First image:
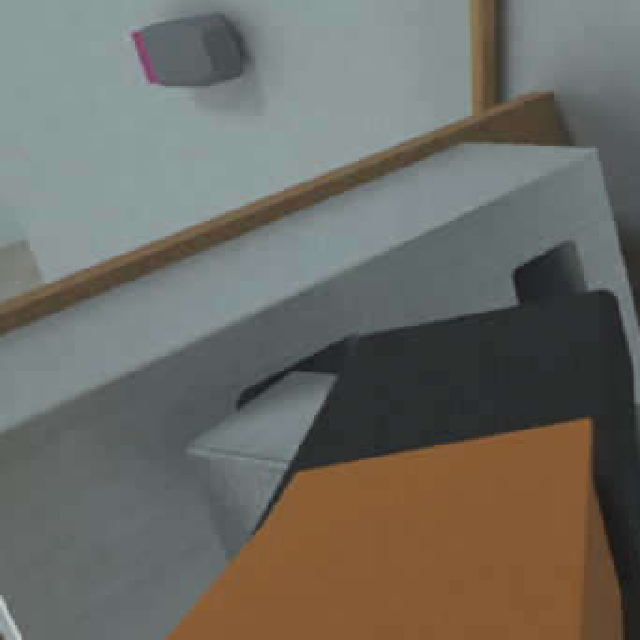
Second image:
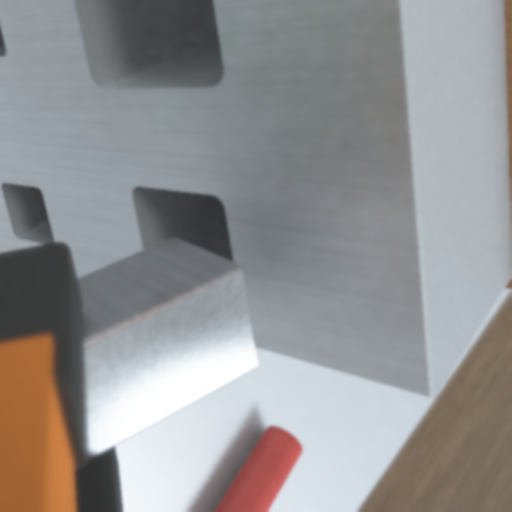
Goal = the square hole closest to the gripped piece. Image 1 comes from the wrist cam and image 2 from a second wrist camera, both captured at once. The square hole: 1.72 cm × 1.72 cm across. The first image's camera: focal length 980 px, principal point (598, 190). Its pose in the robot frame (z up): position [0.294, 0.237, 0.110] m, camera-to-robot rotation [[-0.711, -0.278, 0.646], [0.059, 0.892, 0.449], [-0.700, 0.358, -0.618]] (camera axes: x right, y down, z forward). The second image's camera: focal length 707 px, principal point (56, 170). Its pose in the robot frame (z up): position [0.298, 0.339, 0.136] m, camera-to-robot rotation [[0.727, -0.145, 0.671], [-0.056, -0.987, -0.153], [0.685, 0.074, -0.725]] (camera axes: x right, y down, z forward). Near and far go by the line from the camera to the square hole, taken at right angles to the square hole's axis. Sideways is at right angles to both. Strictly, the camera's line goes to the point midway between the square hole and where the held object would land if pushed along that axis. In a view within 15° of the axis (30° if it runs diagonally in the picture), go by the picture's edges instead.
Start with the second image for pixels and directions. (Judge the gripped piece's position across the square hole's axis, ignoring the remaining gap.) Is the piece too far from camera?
No

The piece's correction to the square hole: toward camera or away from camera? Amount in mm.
Away from camera, 6.1 mm.

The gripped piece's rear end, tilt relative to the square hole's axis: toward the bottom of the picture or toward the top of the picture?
up

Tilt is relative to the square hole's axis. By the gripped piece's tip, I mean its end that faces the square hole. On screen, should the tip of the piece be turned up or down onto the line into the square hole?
up

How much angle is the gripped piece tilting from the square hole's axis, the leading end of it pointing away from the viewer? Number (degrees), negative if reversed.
-13
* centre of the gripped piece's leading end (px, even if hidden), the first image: (263, 469)
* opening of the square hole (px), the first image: (324, 425)
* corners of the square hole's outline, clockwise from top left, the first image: (231, 396), (365, 326), (406, 450), (281, 529)
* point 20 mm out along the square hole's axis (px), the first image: (418, 471)
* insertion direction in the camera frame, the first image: [-0.68, -0.06, 0.73]
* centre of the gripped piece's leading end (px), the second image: (215, 297)
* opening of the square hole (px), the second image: (183, 241)
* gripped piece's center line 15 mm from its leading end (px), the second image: (124, 342)
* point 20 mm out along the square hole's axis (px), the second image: (97, 306)
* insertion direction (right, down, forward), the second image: [0.69, -0.37, 0.62]
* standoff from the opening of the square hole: 7.8 mm
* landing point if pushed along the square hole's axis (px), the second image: (245, 271)
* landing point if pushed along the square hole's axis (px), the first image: (232, 449)

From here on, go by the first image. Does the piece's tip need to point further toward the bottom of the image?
No

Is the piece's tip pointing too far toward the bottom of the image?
Yes
